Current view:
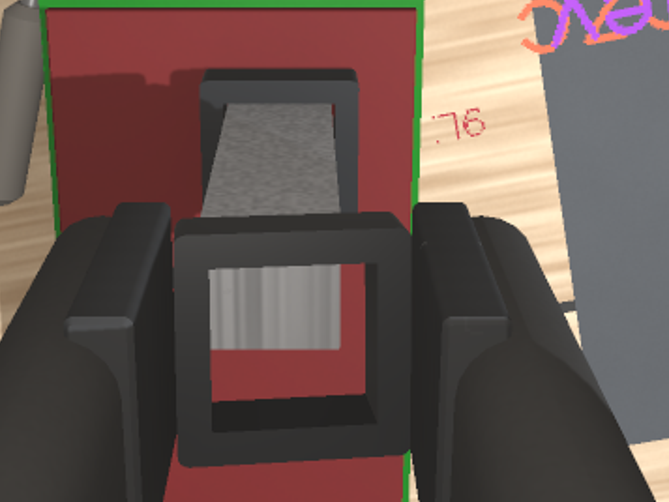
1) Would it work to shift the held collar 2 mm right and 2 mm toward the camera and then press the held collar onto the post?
No. That move goes the wrong way. Swing the held collar's back end 5.5 degrees left and 10.4 degrees away from the camera, pivoting on its leading end. Shift the held collar 2 mm left and 2 mm toward the camera. Then guide it straight on.
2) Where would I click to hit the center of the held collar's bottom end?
(288, 322)
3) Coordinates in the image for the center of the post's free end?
(270, 287)
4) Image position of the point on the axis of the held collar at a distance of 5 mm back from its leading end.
(292, 338)
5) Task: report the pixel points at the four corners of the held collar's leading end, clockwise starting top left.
(174, 217), (396, 210), (396, 422), (179, 434)
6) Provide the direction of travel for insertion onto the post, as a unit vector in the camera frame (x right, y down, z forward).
[0.00, -0.27, 0.96]
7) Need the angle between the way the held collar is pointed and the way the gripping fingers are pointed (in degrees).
11.7 degrees
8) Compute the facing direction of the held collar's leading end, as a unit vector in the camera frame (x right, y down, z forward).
[-0.10, -0.09, 0.99]
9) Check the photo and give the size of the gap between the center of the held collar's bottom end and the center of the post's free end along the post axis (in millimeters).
5 mm
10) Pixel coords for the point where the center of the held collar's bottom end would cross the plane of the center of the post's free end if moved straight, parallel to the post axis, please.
(288, 301)
